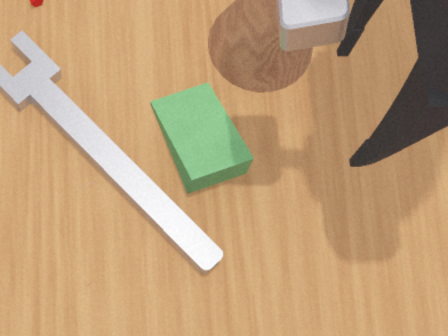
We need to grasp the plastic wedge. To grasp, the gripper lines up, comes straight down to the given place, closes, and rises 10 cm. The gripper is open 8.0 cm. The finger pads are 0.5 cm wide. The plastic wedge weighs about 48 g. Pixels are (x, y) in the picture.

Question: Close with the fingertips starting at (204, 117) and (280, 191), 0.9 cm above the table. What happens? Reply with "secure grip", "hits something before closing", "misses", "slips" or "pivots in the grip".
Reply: hits something before closing
